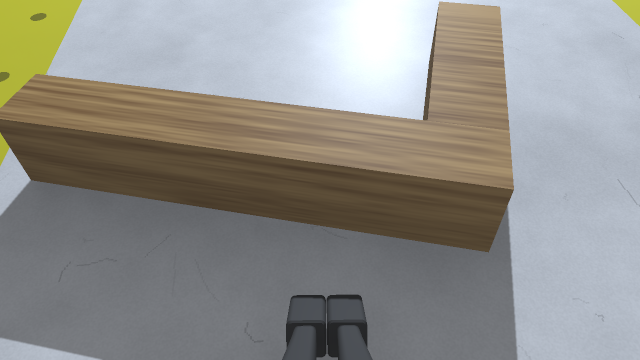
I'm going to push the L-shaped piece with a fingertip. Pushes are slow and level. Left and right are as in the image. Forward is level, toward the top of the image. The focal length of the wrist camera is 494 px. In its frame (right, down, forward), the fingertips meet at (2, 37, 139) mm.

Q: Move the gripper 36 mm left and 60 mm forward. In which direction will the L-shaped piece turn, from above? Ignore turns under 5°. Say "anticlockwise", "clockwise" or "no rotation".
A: clockwise

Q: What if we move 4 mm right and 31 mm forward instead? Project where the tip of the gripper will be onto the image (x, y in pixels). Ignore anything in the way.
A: (338, 222)

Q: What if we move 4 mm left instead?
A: (312, 311)

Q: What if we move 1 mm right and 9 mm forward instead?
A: (328, 283)
